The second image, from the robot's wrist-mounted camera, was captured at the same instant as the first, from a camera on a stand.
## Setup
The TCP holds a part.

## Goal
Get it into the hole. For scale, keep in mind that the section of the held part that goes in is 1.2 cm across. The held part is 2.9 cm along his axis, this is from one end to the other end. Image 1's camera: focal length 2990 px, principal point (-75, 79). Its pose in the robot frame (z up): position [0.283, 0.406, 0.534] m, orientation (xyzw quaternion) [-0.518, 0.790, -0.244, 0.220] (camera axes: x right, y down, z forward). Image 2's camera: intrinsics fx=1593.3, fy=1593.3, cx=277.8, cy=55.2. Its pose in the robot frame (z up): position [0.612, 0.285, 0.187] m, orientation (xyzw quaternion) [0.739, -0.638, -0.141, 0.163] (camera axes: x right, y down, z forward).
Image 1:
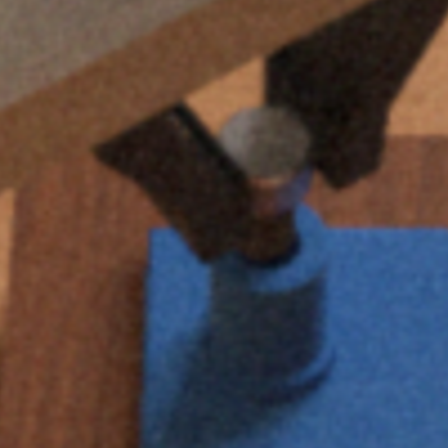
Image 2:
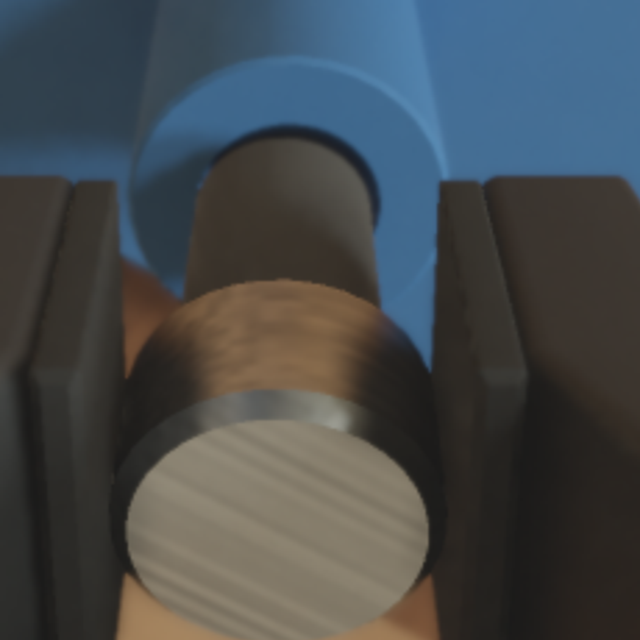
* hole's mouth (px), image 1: (267, 242)
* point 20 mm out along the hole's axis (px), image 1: (266, 176)
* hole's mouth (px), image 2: (288, 205)
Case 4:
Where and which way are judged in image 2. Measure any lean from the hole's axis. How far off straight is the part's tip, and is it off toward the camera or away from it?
3°, toward the camera
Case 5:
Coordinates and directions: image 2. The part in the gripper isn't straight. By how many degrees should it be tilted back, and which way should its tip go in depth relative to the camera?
3°, tip away from the camera
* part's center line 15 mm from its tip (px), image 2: (280, 361)
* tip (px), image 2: (282, 213)
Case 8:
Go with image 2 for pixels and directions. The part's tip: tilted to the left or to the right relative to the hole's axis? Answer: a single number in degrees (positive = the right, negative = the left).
+1
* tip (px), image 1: (262, 231)
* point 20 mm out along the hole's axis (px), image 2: (290, 389)
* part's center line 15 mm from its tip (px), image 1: (263, 185)
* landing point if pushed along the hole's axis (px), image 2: (282, 193)
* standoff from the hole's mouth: 3 mm
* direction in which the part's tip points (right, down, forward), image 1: [0.08, 0.57, 0.82]
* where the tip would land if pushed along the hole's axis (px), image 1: (262, 239)
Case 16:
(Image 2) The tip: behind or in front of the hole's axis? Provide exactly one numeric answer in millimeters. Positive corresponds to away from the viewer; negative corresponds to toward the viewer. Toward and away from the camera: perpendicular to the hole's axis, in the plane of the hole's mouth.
-1
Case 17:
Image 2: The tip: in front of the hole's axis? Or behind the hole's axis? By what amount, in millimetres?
1 mm in front
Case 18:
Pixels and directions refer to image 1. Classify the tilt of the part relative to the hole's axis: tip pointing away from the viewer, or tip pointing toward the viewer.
away
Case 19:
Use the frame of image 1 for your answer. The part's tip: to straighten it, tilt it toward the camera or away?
Toward, by 3°.
